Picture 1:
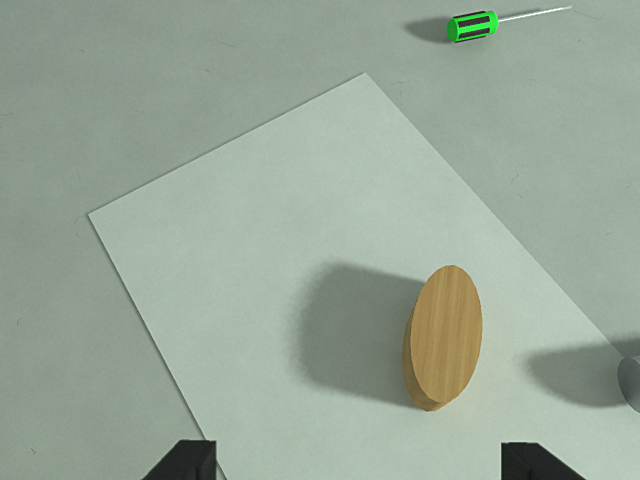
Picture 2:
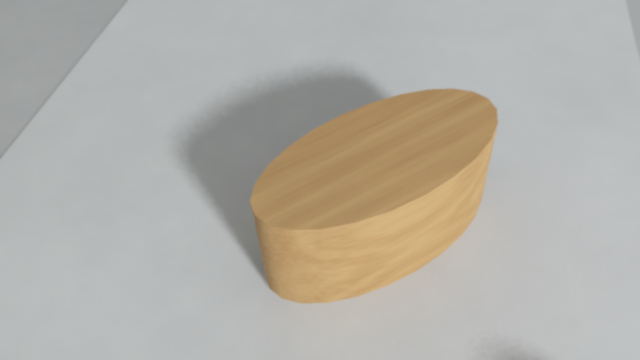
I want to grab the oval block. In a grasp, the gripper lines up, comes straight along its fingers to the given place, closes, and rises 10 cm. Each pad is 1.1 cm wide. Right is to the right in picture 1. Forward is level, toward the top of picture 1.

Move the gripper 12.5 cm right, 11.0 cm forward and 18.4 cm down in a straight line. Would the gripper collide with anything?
Yes.
